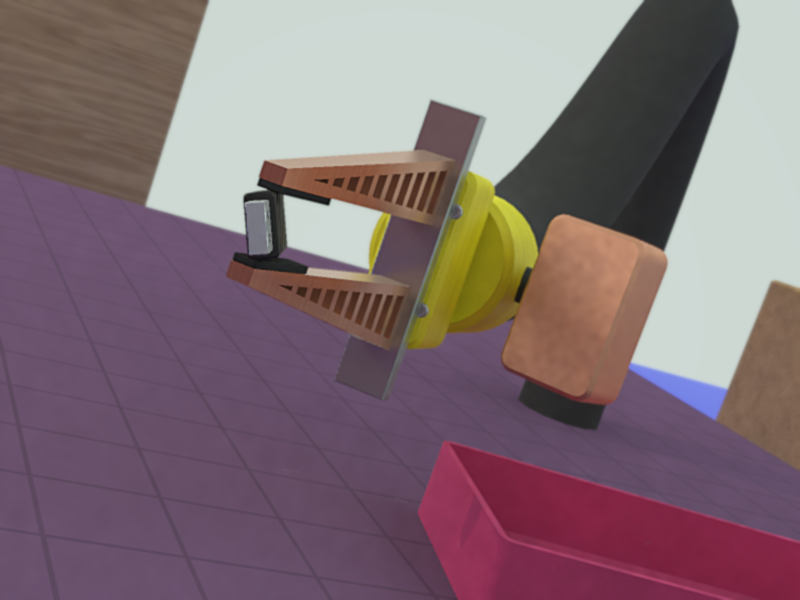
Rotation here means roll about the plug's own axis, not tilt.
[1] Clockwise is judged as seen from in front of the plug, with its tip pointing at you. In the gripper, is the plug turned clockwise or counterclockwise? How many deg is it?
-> counterclockwise, 22.8 degrees
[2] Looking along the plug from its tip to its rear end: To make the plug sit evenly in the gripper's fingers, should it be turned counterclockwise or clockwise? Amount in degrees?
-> clockwise, 22.8 degrees
